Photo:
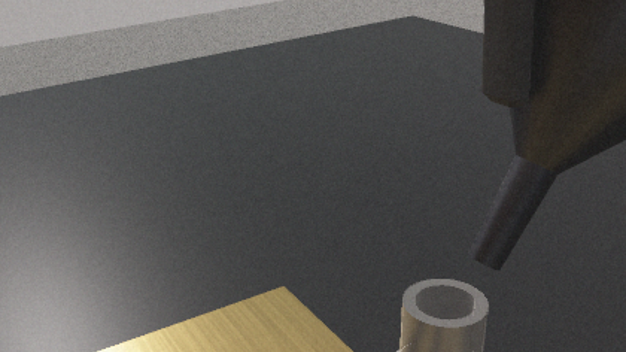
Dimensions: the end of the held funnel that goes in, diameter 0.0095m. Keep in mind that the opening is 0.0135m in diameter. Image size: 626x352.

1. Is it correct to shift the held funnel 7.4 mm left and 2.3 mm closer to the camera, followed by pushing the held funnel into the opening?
No. Swing the held funnel's upper end 22° left and 22° closer to the camera, pivoting on its tip. Then make that move, and push it straight in.
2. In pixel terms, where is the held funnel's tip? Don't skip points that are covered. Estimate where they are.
[483, 262]
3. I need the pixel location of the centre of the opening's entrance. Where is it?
[445, 301]
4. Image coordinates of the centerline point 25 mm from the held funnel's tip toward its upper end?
[540, 157]
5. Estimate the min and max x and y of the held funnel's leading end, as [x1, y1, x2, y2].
[467, 253, 499, 270]
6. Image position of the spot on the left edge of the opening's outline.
[415, 298]
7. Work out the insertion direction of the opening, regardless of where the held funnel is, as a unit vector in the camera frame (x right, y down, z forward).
[0.04, 0.86, 0.51]
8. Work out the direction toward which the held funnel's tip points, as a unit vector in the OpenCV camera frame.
[-0.41, 0.88, 0.24]
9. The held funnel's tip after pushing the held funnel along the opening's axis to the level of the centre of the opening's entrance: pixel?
[479, 299]
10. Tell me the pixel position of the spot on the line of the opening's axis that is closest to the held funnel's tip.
[448, 264]
